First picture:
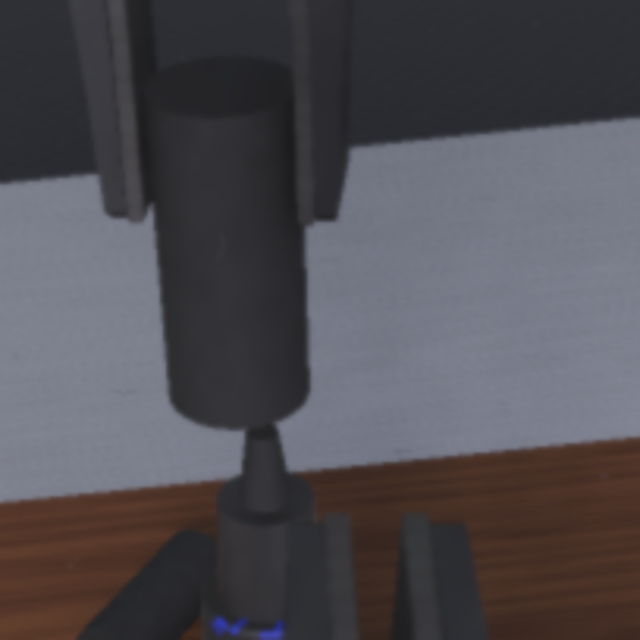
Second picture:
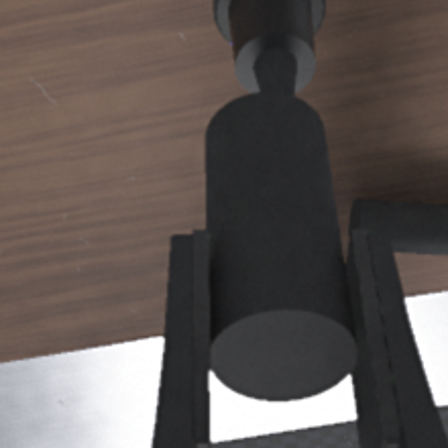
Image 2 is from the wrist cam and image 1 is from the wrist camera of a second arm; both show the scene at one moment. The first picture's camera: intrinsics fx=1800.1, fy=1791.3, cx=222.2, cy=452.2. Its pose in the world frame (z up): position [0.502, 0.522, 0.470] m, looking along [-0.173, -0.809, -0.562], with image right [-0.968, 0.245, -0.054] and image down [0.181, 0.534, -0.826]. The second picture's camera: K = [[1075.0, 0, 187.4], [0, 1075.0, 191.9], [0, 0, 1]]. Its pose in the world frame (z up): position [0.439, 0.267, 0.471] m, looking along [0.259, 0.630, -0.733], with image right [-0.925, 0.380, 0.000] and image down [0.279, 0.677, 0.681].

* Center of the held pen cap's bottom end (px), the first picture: [239, 392]
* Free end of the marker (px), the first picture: [262, 431]
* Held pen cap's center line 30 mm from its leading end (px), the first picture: [225, 146]
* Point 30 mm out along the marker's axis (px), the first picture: [250, 192]
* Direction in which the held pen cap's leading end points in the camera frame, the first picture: [0.05, 0.83, 0.56]
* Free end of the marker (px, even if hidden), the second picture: [279, 107]
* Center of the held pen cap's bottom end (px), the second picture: [264, 137]
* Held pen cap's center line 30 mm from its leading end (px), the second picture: [278, 311]
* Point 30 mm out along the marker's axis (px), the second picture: [295, 270]
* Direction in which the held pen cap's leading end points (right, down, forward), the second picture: [0.00, -0.68, 0.73]
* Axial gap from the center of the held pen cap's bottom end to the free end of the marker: 5.6 mm
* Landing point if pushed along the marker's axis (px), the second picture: [262, 111]
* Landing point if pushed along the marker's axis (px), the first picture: [241, 433]
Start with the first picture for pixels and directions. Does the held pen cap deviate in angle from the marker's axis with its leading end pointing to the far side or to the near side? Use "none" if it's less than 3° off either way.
none
